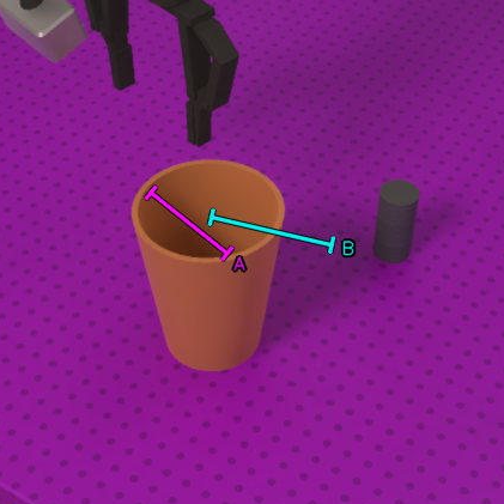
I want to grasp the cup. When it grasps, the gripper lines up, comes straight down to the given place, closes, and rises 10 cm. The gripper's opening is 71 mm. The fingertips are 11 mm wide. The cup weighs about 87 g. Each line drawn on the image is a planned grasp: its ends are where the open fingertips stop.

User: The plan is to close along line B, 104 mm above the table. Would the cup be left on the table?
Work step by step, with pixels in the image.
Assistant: Open fingertips: (211, 217) and (331, 245)
Way in: clear.
The fingers overlap it by 5 mm from their tips.
Width at the pads: 3 mm
Once gripped, the pads press on it head-on.
Weight: about 87 g
Center of mass: (210, 278), 41 mm horizontally from the middle of where it's gripped
The pads can hold that.
Answer: No.
